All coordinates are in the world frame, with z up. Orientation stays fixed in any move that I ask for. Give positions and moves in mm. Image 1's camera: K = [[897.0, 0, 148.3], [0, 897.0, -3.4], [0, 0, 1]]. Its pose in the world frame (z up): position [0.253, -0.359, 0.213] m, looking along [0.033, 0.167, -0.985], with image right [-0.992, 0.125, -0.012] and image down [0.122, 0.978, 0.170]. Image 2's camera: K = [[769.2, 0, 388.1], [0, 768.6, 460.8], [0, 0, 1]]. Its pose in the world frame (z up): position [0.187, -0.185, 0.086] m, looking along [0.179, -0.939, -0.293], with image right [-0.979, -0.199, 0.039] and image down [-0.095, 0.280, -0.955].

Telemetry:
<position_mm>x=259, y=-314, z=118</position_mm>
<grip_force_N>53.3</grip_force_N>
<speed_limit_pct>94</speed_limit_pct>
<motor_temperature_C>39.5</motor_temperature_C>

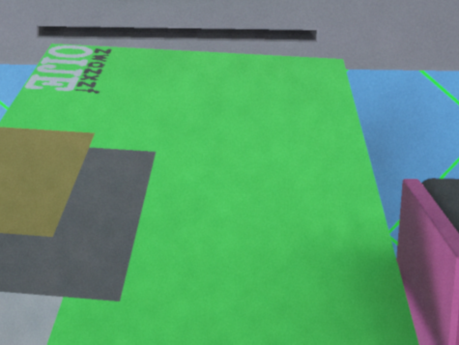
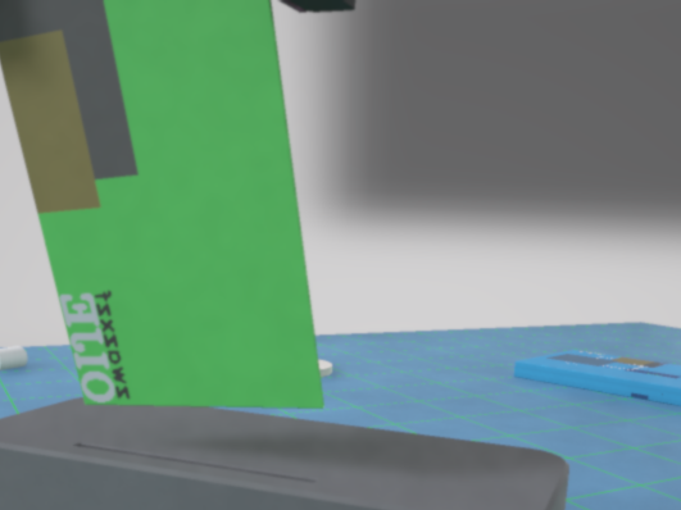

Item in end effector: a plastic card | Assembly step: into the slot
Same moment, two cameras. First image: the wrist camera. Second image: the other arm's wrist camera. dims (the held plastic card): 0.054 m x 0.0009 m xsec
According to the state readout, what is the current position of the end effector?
x=259, y=-314, z=118
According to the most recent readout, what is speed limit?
94%
